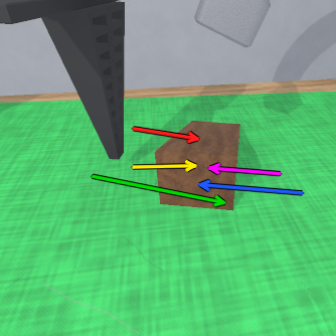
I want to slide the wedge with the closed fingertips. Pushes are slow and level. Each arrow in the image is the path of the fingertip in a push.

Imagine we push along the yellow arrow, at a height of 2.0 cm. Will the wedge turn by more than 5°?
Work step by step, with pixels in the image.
The push goes from (133, 167) to (194, 165).
In the image, it goes mostly right.
The center of mass is at (205, 154). Projected to the push's height, it's at (205, 145).
The push's line passes below the center of mass.
Pushing right, below the center of mass, turns it counterclockwise.
Answer: Yes.
